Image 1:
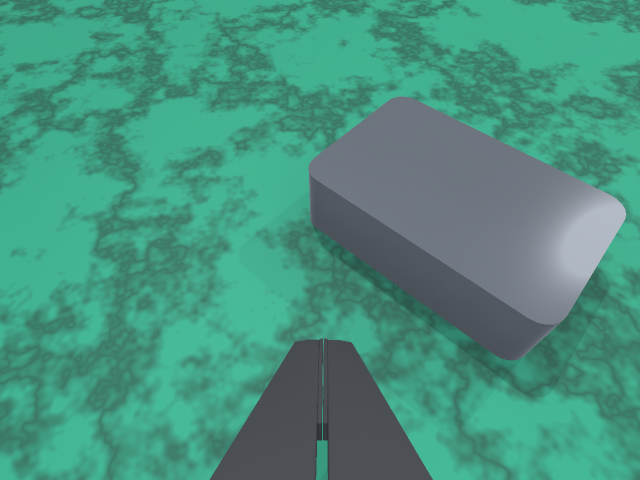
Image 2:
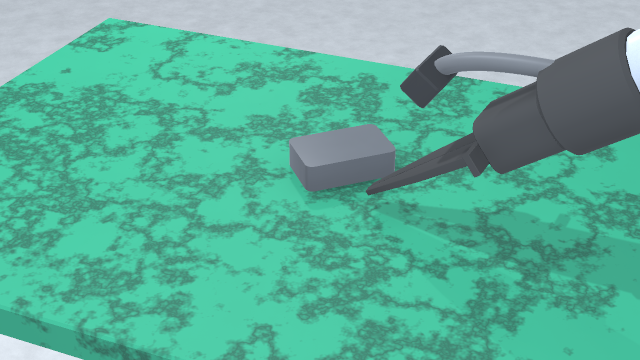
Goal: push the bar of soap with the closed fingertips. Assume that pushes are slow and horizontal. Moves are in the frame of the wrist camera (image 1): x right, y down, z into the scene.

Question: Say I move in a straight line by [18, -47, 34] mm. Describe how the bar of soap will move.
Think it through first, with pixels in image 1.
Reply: The push goes from [323, 345] to [373, 183].
In image 1, it goes mostly up.
The center of mass is at [450, 212]. Projected to the push's height, it's at [452, 207].
The push's line passes left of the center of mass.
Pushing up, left of the center of mass, turns it clockwise.
Answer: It slides, and turns clockwise by about 25° (seen from above).
